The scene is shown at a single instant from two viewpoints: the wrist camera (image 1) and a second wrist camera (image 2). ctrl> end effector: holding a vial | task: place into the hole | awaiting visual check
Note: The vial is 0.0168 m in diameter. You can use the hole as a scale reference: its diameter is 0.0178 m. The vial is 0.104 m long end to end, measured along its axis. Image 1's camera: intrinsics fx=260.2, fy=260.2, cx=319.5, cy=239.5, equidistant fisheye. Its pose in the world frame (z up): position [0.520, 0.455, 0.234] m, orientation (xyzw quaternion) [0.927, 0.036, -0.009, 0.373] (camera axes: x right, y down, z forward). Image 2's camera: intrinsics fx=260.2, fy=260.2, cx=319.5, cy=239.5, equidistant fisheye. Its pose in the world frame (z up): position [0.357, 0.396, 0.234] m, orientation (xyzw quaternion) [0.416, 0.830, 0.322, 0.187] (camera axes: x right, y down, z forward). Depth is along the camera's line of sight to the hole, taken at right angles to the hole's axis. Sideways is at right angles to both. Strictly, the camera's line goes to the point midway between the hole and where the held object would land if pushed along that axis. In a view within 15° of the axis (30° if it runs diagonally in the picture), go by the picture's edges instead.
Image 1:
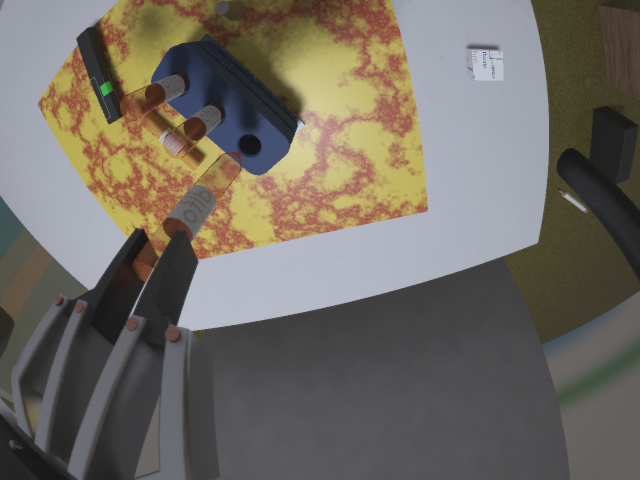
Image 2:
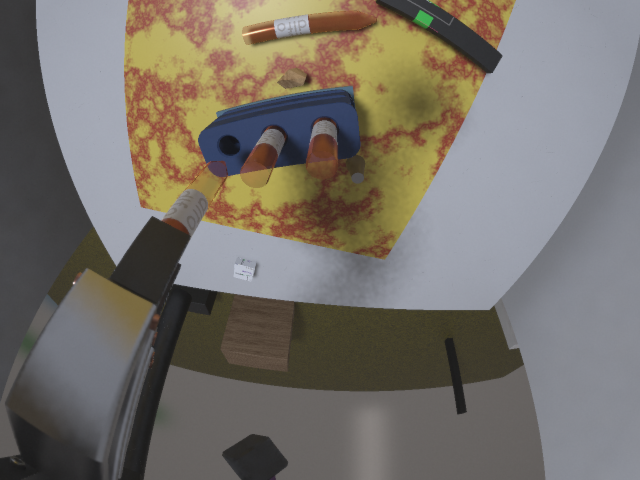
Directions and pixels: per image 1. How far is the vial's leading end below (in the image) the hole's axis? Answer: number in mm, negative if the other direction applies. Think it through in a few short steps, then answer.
Tip at (238, 154), hole at (249, 145)
Gap along the axis ≈ 24.7 mm
Pushed straight in, it lands at (248, 140)
Its miss has a component of 5.3 px up in the image
Scale that way ≈ 1.21 px/mm
Offset = 5.3 / 1.21 = 4.4 mm
Final answer: -4.4

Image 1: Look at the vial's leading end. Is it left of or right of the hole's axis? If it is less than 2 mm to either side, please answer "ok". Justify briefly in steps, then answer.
Tip at (238, 154), hole at (249, 145)
Gap along the axis ≈ 24.7 mm
Pushed straight in, it lands at (248, 140)
Its miss has a component of 0.2 px left
Scale that way ≈ 1.25 px/mm
Offset = 0.2 / 1.25 = 0.2 mm
Final answer: ok
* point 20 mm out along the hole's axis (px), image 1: (241, 157)
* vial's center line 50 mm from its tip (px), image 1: (203, 196)
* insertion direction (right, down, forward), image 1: [0.04, -0.69, 0.72]
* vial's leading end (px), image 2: (222, 163)
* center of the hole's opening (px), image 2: (228, 146)
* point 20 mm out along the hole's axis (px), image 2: (219, 157)
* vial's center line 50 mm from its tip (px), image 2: (195, 200)
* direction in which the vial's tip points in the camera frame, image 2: [0.00, -0.64, 0.77]
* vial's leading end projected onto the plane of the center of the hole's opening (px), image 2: (233, 148)
